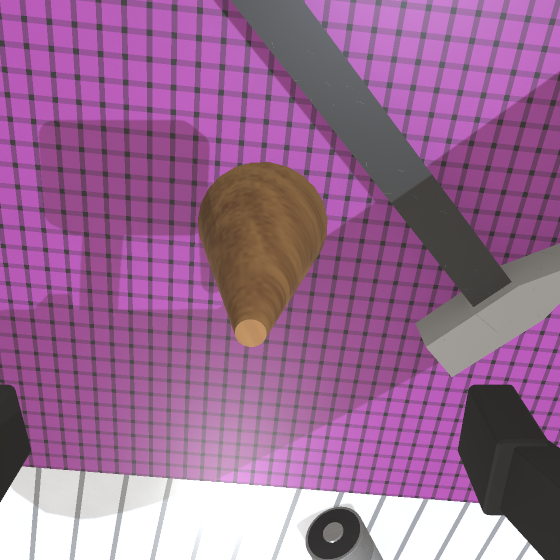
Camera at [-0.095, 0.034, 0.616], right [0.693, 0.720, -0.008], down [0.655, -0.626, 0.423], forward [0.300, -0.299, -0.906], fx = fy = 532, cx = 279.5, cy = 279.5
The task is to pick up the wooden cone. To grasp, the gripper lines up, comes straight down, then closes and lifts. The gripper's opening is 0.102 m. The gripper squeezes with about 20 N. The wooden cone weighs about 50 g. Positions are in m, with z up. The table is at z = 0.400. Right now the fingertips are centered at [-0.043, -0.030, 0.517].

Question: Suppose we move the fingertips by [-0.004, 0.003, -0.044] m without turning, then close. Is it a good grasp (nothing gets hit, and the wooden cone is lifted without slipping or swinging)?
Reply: Yes.
